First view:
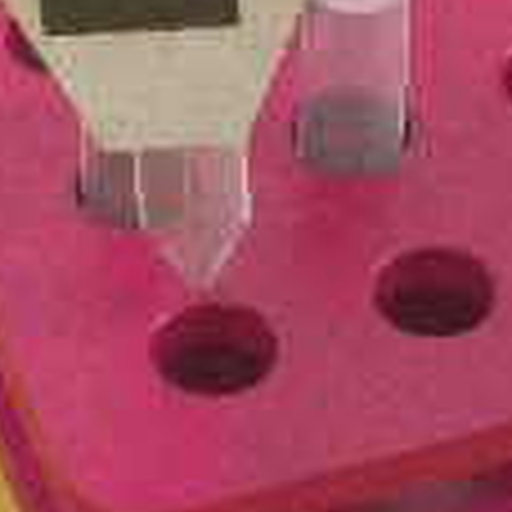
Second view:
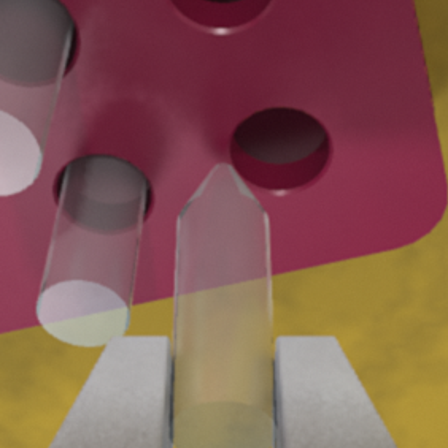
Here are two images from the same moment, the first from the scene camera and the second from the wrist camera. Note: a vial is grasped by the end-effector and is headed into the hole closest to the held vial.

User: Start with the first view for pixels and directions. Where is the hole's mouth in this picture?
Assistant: [213, 346]
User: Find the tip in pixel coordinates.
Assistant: [200, 277]
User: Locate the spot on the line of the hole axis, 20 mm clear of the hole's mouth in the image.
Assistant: [212, 201]
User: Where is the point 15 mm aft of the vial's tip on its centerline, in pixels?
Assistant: [191, 172]
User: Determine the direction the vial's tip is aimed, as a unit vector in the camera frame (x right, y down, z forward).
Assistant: [0.02, 0.56, 0.83]
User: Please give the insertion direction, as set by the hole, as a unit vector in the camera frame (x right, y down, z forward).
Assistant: [-0.03, 0.59, 0.81]
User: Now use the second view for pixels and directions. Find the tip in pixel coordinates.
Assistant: [223, 171]
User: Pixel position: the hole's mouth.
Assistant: [279, 152]
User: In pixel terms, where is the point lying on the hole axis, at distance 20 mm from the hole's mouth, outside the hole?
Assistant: [279, 266]
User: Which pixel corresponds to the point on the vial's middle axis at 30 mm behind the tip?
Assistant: [223, 368]
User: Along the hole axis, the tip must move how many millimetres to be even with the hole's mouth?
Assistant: 2.5 mm
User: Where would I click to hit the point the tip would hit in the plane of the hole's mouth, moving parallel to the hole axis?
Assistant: [223, 158]
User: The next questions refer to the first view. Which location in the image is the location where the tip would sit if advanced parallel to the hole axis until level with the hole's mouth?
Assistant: [200, 295]
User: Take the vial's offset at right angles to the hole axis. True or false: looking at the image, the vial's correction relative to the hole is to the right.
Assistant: True
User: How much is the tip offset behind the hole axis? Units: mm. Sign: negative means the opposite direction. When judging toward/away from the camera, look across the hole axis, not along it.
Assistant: +6.6
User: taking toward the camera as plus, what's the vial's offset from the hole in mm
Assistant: -6.6 mm
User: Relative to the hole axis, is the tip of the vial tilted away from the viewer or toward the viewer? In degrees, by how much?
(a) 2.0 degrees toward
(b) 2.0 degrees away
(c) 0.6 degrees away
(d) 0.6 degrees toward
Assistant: b
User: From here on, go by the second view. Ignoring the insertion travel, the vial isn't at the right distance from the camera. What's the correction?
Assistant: Bring it closer to the camera.
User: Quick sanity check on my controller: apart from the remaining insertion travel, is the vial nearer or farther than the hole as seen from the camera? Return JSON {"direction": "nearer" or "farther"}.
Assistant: {"direction": "farther"}
